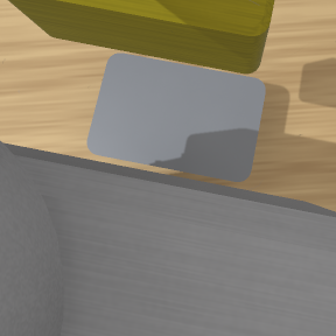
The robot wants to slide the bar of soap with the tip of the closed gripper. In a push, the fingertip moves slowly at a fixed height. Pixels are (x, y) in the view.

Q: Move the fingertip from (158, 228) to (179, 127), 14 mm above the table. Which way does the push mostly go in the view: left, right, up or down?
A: up

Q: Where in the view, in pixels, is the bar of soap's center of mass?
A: (181, 119)

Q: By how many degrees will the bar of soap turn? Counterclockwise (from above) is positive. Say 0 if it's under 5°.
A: 0
